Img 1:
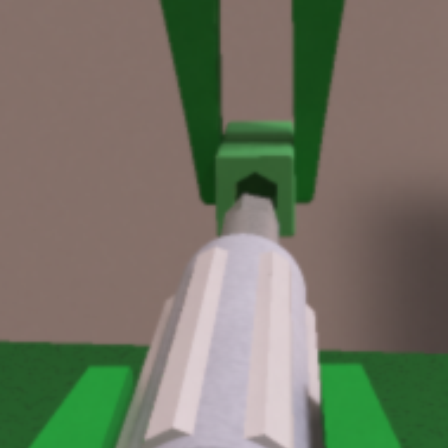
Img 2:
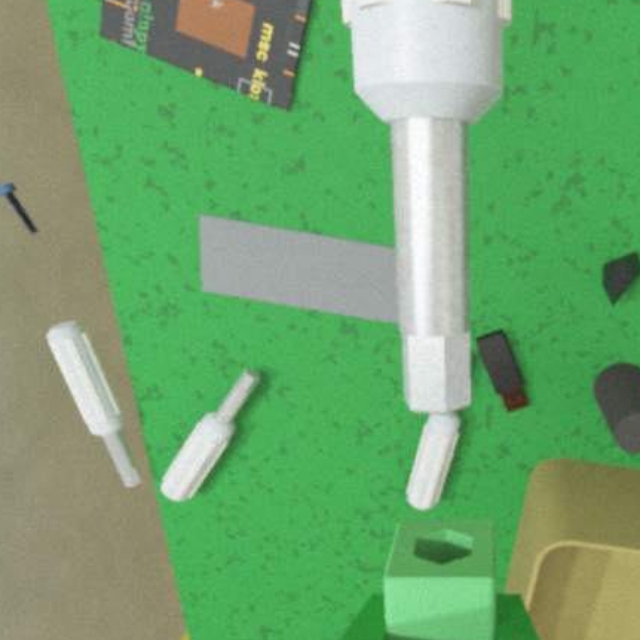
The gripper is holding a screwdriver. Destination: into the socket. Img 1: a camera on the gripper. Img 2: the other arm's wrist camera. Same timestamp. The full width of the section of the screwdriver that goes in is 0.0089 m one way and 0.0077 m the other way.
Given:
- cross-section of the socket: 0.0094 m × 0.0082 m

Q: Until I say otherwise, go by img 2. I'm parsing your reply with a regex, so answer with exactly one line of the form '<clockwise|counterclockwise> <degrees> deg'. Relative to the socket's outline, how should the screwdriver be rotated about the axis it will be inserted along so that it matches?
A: clockwise 17 deg
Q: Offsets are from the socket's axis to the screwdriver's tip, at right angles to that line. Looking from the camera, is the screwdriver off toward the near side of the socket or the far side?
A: Near side
